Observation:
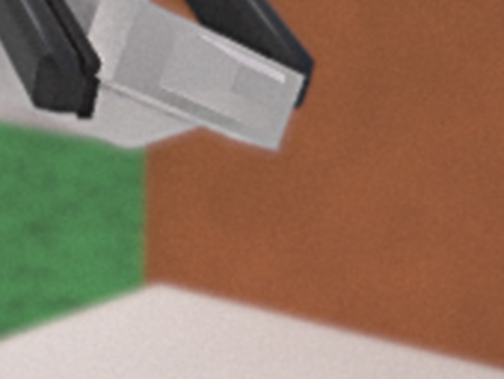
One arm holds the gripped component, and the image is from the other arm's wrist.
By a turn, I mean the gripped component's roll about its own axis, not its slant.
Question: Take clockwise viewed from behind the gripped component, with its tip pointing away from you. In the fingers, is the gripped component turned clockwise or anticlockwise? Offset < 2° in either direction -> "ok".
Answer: anticlockwise
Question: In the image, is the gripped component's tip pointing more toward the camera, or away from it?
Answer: toward
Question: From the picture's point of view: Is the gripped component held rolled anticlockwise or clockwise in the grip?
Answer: clockwise
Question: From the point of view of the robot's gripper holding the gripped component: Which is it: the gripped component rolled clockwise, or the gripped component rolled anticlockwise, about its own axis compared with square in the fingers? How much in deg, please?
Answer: 22° anticlockwise
